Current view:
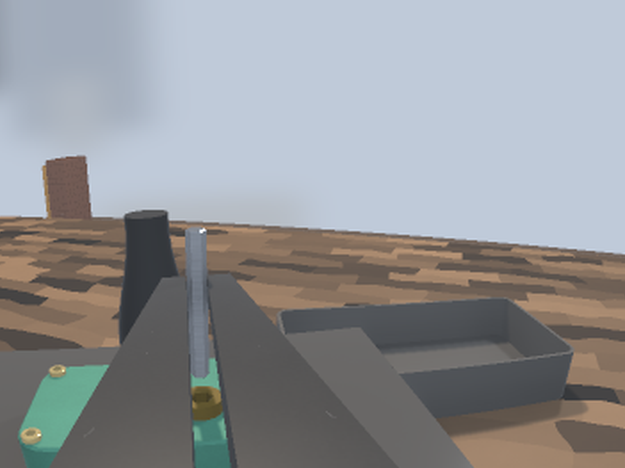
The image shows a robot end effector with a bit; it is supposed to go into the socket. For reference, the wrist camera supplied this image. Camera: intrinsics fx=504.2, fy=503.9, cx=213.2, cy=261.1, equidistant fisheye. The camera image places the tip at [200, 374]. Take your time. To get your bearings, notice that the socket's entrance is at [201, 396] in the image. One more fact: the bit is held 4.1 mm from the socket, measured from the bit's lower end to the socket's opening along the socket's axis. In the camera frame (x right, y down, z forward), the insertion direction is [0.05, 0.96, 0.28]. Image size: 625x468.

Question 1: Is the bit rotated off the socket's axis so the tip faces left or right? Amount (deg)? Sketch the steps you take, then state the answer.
Tip at [200, 374]
30 mm back along its center line: [197, 282]
If it were straight, that would be at [194, 281]
The difference has a component of 2.8 px right
At about 3.57 px/mm, that's 2.8 / 3.57 = 0.8 mm
Its upper end leans asin(0.8 / 30) = 2° that way, so its tip points left
So: 2 degrees left

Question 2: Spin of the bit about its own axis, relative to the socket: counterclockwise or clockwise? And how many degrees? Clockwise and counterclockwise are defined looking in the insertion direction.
Hard to tell from this view: somewhere between 36 degrees clockwise and 6 degrees counterclockwise. I'd look again from closer, or from another side.

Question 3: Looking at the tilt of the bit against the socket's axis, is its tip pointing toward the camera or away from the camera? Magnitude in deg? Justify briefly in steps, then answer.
Tip at [200, 374]
30 mm back along its center line: [197, 282]
If it were straight, that would be at [194, 281]
The difference has a component of 1.4 px toward the camera
At about 1.14 px/mm, that's 1.4 / 1.14 = 1.2 mm
Its upper end leans asin(1.2 / 30) = 2° that way, so its tip points away from the camera
So: 2 degrees away

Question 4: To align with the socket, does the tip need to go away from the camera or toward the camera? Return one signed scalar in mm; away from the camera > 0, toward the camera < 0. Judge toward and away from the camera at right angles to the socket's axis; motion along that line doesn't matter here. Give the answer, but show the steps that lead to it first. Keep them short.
Tip at [200, 374], socket at [201, 396]
Gap along the axis ≈ 4.1 mm
Pushed straight in, it lands at [201, 385]
Its miss has a component of 10.8 px away from the camera
Scale that way ≈ 1.7 px/mm
Offset = 10.8 / 1.7 = 6.4 mm
So: -6.4
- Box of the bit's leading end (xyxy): [191, 370, 209, 378]
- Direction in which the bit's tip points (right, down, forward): [0.02, 0.95, 0.32]
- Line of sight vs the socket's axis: 58 degrees
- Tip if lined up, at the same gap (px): [200, 385]
